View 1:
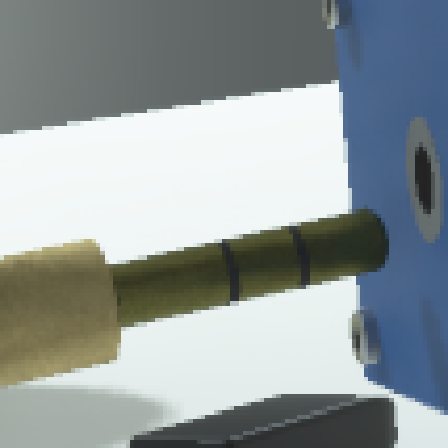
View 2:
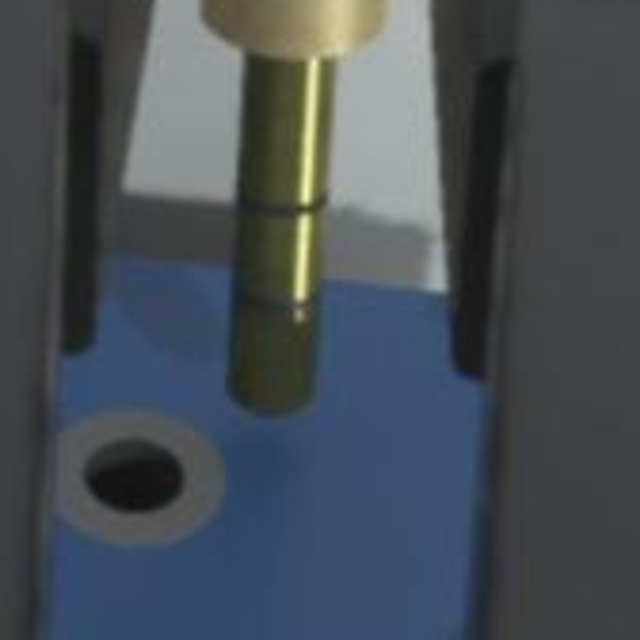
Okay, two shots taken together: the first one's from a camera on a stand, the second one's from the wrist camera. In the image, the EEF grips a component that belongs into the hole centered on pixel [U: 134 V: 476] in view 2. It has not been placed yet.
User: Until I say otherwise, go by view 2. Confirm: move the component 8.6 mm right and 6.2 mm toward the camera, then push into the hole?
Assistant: Not yet. That move goes the wrong way. Tilt the component's tail end 3.6° right and 4.9° toward the camera, pivoting on its tip. Shift the component 8.6 mm left and 6.2 mm toward the camera. Then guide it straight in.
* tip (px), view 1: (381, 237)
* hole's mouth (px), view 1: (424, 179)
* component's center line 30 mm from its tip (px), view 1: (101, 299)
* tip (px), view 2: (270, 397)
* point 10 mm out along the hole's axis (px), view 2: (146, 360)
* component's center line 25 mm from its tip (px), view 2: (288, 80)
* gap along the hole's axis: 2.6 mm
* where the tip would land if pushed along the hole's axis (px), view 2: (266, 426)
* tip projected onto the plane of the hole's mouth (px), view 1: (406, 234)
